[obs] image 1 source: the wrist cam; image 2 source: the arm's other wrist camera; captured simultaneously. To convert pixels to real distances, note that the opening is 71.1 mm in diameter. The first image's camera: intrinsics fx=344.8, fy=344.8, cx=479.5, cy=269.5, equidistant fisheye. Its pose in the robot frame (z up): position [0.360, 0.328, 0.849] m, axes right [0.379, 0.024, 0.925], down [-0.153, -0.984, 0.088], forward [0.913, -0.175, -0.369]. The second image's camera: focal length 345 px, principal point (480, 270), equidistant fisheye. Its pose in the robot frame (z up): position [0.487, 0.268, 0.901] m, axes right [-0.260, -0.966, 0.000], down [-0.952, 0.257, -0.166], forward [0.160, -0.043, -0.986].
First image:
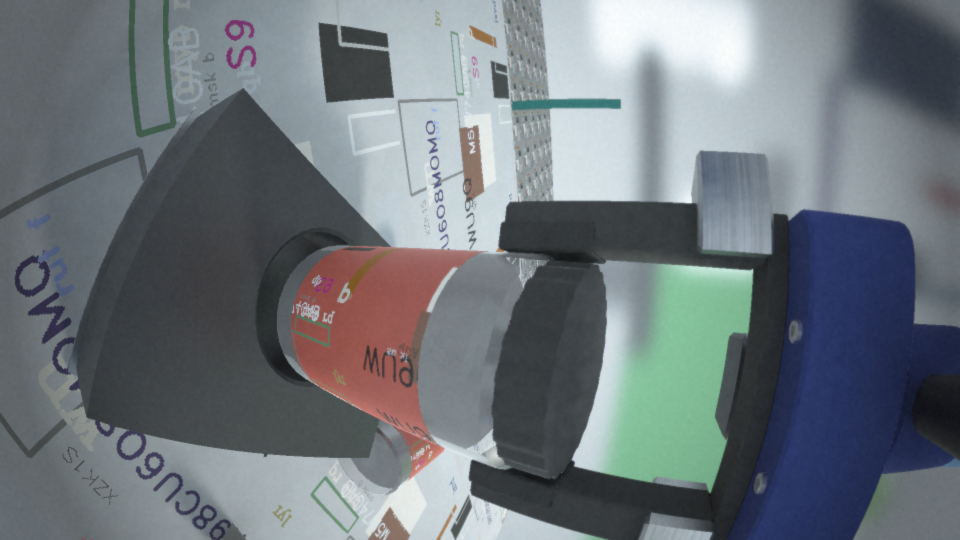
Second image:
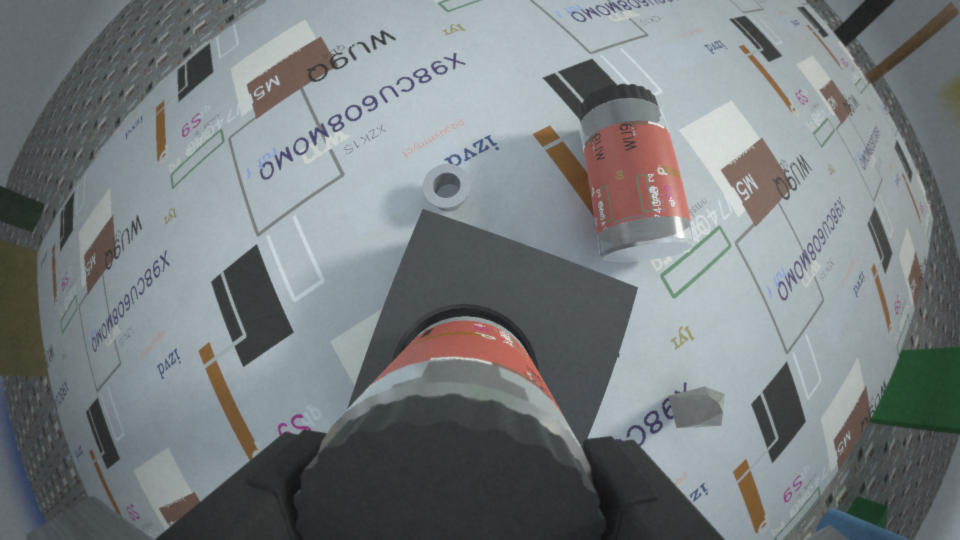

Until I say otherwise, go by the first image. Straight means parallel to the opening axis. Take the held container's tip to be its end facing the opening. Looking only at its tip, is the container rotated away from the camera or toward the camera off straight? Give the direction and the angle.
Away from the camera, 9°
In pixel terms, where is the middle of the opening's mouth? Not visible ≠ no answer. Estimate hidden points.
(322, 309)
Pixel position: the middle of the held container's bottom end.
(337, 316)
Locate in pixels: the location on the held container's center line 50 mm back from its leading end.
(420, 338)
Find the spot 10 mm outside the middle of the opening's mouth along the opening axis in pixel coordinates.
(336, 312)
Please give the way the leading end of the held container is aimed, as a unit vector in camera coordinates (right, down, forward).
[-0.85, -0.07, 0.52]
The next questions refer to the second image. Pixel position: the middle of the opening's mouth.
(463, 378)
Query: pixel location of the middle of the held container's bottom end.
(466, 381)
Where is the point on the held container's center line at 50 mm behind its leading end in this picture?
(460, 428)
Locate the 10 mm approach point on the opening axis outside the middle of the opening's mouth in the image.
(462, 381)
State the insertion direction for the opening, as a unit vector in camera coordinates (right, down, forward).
[0.00, 0.17, 0.99]
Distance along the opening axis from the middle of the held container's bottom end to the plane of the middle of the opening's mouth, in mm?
10.3 mm
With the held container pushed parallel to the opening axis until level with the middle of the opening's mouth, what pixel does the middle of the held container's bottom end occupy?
(467, 378)
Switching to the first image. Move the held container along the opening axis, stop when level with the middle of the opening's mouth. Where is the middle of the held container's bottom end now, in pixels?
(321, 312)
